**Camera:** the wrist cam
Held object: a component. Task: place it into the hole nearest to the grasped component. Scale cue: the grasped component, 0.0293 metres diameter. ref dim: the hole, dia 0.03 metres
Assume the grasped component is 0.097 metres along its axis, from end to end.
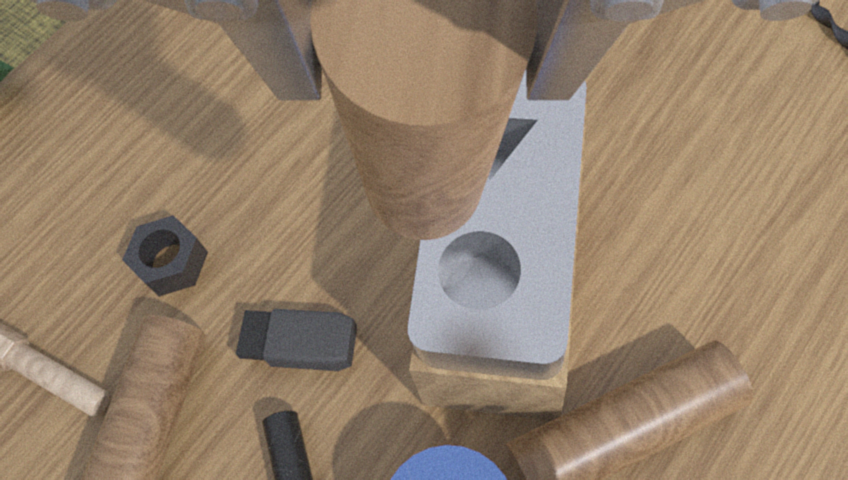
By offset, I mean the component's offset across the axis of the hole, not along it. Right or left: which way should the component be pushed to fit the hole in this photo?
It should be pushed to the right.
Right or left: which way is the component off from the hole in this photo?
It's off to the left.
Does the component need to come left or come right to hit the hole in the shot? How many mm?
Right, 10.9 mm
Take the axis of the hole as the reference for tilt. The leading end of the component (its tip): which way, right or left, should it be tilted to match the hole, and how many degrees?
Right, 4°
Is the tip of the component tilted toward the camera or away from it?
away
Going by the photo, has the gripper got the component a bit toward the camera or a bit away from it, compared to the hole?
A bit toward the camera, 7.1 mm.
